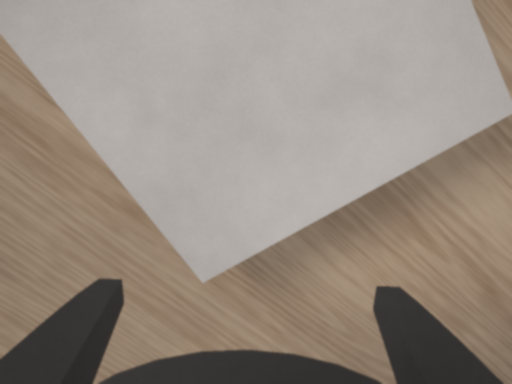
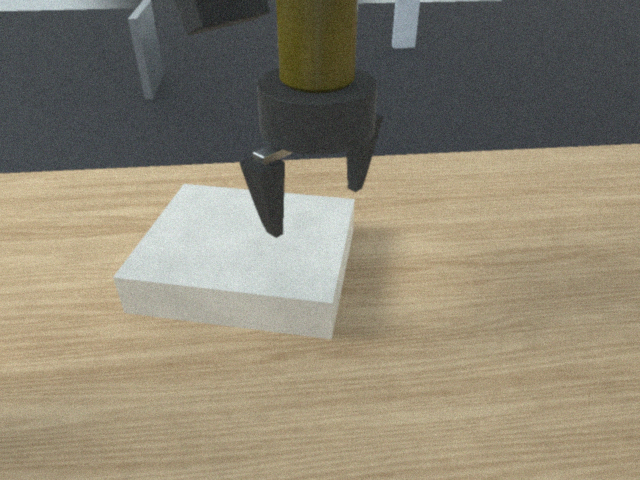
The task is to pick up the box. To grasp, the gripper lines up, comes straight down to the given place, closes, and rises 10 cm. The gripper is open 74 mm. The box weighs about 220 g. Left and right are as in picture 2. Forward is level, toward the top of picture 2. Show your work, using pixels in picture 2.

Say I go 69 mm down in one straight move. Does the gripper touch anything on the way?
Path of the gripper's tip: (317, 210) to (317, 284)
Height above the table: 90 mm to 21 mm
After 54 mm, a finger hits the box at (281, 297).
Answer: Yes
